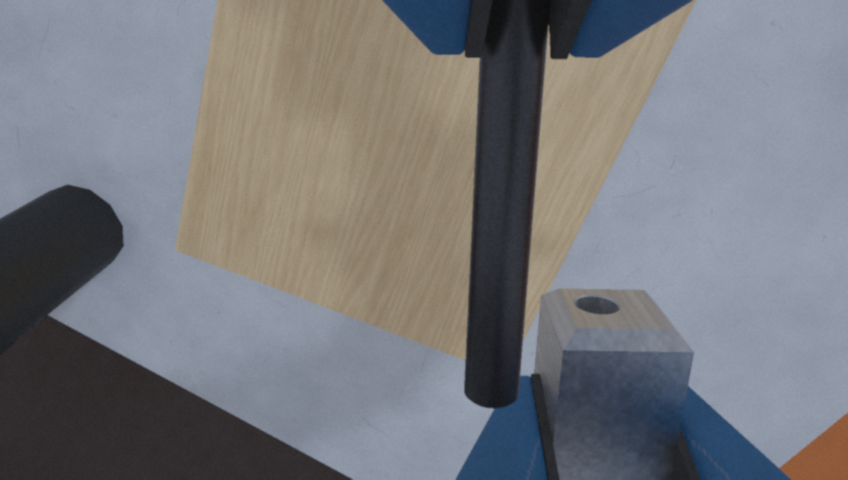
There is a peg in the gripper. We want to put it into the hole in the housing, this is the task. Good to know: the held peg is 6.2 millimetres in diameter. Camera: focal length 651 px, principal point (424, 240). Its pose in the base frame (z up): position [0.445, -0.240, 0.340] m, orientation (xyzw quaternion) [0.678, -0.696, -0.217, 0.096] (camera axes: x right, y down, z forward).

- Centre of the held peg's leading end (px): (490, 395)
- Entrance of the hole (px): (596, 304)
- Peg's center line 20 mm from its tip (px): (501, 229)
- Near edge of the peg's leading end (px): (487, 408)
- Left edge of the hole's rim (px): (575, 301)
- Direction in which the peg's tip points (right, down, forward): [-0.02, 0.94, 0.34]
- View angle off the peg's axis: 57°
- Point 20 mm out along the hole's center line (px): (612, 177)
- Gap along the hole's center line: 0.001 m
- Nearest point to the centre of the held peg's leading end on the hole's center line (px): (597, 296)
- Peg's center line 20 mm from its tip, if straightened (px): (501, 229)
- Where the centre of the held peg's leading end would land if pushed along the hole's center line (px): (490, 404)

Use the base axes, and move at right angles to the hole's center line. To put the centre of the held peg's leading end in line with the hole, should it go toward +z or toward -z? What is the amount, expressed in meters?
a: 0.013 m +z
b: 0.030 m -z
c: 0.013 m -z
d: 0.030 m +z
b

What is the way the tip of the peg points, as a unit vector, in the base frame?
[-0.99, 0.07, 0.10]

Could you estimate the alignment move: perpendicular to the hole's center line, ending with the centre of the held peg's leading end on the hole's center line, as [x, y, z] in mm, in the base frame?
[-4.0, -14.2, -29.7]

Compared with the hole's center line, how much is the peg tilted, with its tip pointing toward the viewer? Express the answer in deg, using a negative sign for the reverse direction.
0

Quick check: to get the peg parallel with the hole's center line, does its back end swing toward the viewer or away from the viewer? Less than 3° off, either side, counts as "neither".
neither

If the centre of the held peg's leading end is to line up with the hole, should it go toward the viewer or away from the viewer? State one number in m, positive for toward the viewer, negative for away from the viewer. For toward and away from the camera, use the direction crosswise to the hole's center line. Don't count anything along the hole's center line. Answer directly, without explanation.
-0.031
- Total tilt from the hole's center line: 0°
